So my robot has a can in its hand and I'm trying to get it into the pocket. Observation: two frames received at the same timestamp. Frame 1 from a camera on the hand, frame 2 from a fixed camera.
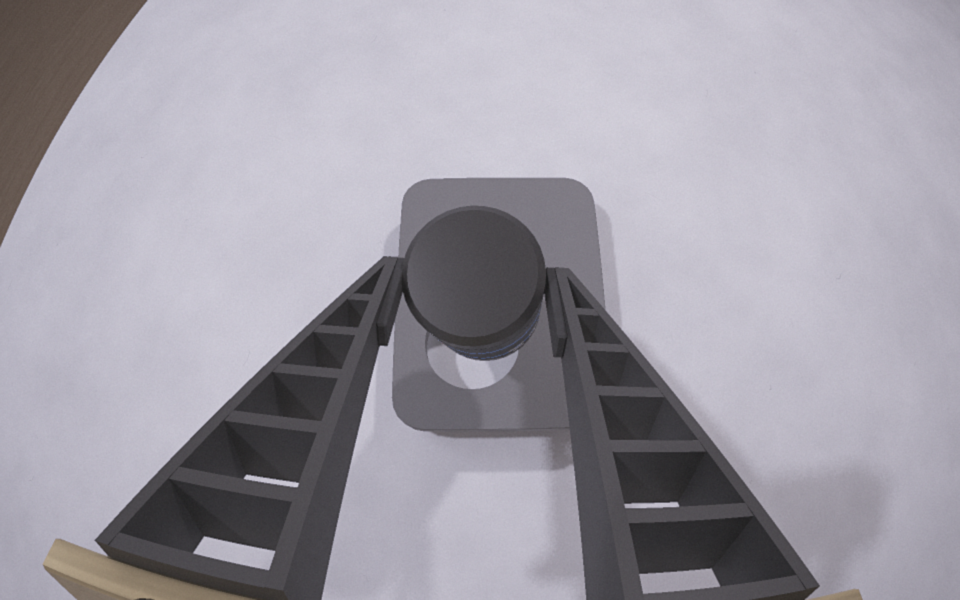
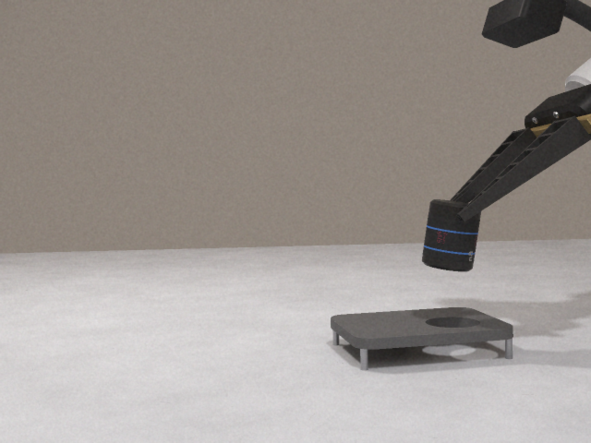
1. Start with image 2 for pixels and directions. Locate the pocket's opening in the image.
[452, 322]
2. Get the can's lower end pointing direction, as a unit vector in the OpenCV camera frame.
[-0.12, 0.99, 0.11]
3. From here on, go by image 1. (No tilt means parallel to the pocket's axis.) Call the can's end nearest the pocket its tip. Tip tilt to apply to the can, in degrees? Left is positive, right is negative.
+4°
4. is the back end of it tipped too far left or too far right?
left
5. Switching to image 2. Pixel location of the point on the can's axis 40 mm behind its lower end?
[454, 211]
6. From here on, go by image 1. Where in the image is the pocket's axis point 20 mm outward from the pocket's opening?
[470, 328]
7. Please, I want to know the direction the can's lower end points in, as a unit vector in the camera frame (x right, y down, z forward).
[0.08, 0.18, 0.98]
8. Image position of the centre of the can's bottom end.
[485, 307]
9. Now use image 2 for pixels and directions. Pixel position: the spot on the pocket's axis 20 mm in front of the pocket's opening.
[452, 294]
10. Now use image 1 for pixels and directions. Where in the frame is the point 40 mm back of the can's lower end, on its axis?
[474, 277]
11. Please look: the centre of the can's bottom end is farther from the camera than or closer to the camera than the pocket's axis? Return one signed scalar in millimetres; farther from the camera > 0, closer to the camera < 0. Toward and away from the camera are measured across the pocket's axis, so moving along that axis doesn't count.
1.2
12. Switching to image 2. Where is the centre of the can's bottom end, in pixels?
[446, 267]
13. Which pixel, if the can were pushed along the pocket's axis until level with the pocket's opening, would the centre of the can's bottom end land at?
[447, 320]
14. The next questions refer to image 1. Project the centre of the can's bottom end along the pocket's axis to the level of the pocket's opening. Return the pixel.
[486, 338]
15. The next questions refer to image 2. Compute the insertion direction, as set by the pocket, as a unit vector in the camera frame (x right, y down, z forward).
[0.03, 1.00, 0.07]
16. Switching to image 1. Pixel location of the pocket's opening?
[471, 342]
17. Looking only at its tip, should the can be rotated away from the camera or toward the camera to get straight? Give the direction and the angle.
Toward the camera, 8°
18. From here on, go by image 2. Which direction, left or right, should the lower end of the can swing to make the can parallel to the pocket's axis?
right
